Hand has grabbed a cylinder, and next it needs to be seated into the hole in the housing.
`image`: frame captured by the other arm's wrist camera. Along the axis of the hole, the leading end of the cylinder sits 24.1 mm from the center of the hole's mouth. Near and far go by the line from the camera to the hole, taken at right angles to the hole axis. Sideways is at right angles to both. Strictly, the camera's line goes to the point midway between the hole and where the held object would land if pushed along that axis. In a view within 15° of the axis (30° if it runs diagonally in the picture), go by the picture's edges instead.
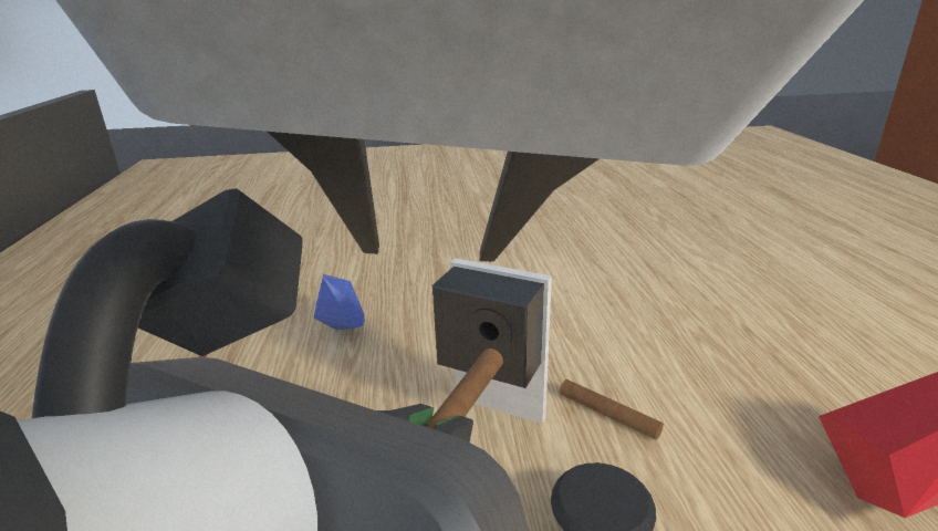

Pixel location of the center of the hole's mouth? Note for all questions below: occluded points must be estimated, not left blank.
x=488, y=331

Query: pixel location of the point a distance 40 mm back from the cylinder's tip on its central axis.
x=453, y=410

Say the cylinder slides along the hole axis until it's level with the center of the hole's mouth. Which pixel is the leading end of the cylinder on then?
x=511, y=332

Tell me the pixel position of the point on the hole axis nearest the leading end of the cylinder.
x=468, y=356

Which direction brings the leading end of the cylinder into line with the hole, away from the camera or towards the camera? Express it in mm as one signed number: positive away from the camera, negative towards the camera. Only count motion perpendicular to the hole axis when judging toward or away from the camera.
8.7

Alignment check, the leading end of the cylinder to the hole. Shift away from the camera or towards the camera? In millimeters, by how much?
Away, 8.7 mm

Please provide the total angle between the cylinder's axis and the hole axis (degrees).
0.0°
